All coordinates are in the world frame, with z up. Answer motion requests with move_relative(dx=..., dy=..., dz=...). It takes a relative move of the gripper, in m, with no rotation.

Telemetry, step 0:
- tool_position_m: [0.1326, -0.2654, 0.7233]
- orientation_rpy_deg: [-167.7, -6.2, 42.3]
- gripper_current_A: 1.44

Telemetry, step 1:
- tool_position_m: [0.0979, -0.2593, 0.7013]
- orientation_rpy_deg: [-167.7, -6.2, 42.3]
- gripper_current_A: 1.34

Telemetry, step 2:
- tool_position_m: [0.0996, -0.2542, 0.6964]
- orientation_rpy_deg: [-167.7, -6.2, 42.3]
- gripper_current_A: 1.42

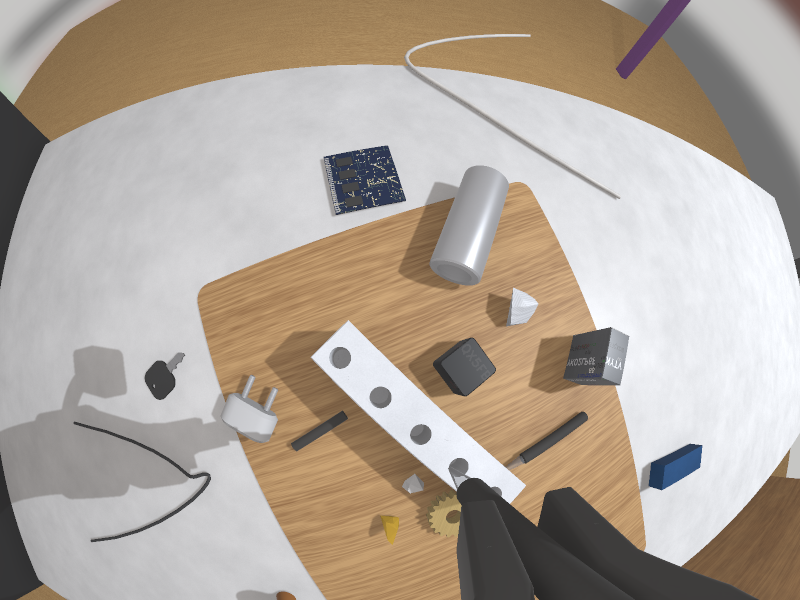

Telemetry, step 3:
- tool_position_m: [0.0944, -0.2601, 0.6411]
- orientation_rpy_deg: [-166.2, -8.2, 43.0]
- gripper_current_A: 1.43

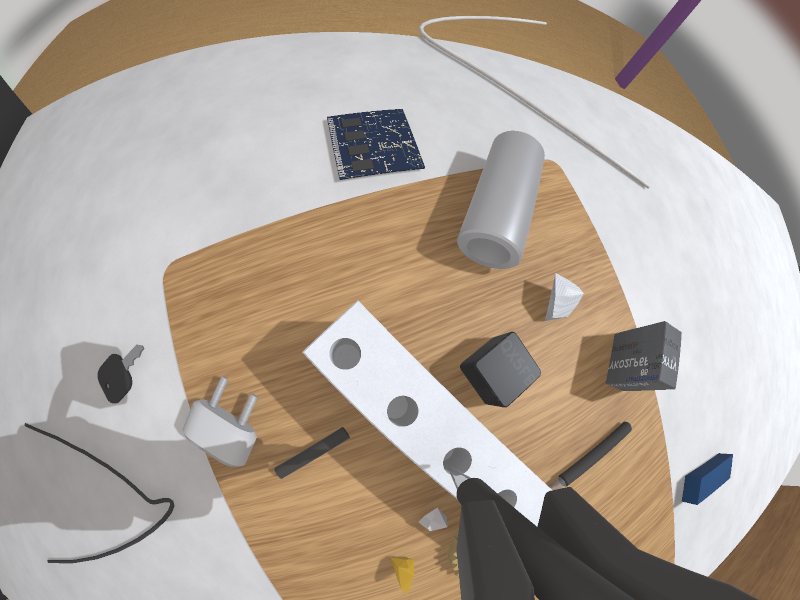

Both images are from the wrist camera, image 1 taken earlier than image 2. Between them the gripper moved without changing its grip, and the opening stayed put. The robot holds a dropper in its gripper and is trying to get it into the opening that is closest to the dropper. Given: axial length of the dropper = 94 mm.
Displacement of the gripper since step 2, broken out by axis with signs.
[-0.0052, -0.0059, -0.0553]
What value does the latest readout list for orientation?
[-166.2, -8.2, 43.0]
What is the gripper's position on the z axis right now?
0.6411 m
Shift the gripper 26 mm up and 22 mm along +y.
move_relative(dx=0.0000, dy=0.0220, dz=0.0260)
